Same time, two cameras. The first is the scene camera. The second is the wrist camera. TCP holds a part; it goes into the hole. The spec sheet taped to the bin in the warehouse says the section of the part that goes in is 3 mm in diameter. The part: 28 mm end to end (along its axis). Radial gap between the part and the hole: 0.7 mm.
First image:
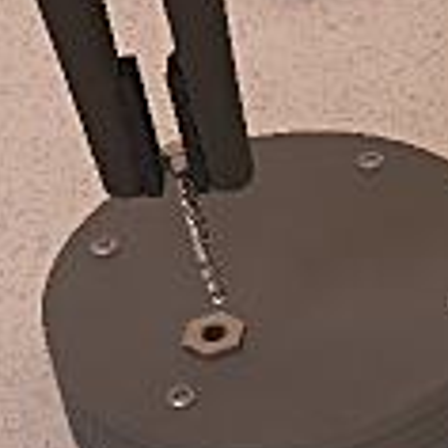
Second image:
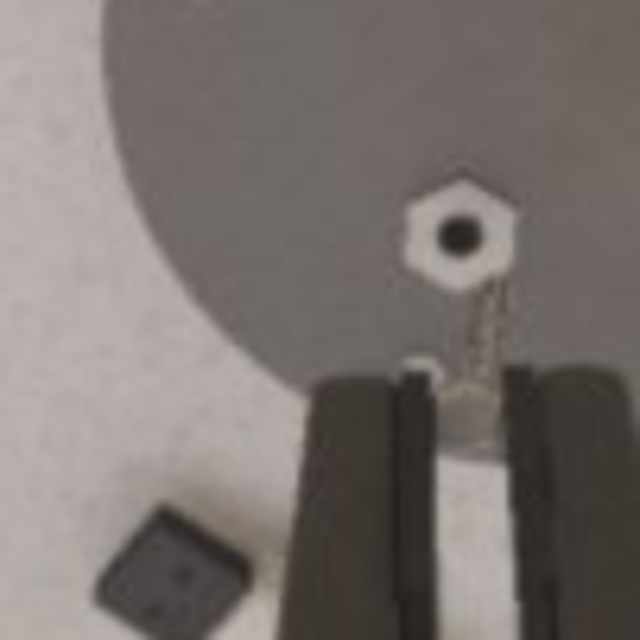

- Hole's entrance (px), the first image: (213, 332)
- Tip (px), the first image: (219, 298)
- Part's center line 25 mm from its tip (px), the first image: (178, 163)
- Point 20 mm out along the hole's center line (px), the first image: (192, 237)
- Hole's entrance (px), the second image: (460, 236)
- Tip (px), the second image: (493, 291)
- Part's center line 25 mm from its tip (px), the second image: (469, 404)
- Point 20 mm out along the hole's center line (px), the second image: (468, 348)
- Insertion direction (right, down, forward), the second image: [0.02, -0.32, 0.95]
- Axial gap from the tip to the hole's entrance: 8.3 mm
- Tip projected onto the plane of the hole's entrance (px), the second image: (488, 247)
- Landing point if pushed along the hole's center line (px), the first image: (227, 336)
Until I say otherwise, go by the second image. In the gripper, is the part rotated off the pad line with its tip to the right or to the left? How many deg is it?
Right, 5°
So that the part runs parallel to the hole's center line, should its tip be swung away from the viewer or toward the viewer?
Toward
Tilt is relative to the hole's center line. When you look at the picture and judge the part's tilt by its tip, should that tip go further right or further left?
The tip should go further left.
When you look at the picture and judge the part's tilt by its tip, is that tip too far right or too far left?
The tip is too far right.
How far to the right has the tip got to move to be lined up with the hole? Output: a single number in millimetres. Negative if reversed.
-2.4
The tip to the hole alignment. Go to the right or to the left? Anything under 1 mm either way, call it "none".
Left
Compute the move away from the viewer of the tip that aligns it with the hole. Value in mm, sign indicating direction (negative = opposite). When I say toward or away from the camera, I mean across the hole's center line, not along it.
-1.3
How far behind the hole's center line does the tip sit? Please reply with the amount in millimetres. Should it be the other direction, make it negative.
1.3
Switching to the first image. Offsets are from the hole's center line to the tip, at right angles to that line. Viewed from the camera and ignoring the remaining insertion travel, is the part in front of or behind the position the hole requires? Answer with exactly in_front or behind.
in_front
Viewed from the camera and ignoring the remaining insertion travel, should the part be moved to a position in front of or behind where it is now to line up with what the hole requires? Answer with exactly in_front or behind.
behind
